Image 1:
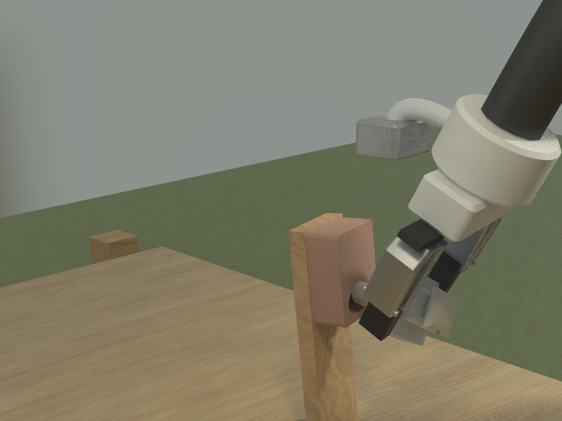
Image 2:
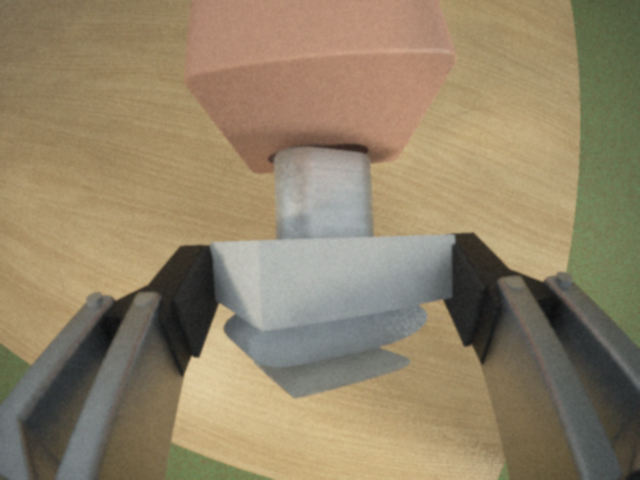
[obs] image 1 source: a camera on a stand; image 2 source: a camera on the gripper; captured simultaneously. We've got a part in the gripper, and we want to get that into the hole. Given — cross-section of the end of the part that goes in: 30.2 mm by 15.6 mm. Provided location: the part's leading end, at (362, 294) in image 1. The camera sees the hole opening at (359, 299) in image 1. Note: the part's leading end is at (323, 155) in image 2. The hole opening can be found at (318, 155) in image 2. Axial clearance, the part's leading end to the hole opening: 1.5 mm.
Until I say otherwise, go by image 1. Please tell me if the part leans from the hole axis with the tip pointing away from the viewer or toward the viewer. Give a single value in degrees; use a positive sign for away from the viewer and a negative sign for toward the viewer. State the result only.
1
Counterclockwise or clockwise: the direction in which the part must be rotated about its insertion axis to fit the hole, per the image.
counterclockwise
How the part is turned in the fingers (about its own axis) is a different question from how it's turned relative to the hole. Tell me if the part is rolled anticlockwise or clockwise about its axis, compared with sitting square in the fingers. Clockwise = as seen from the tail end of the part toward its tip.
clockwise
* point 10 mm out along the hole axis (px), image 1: (371, 300)
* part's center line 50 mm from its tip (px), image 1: (424, 308)
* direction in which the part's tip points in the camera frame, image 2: [-0.03, -1.00, 0.01]
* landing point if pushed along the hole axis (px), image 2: (323, 150)
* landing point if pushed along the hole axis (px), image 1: (360, 293)
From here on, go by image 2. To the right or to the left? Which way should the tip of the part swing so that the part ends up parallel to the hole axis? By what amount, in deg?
left, 3°
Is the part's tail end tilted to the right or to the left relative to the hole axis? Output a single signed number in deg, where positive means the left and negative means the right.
3
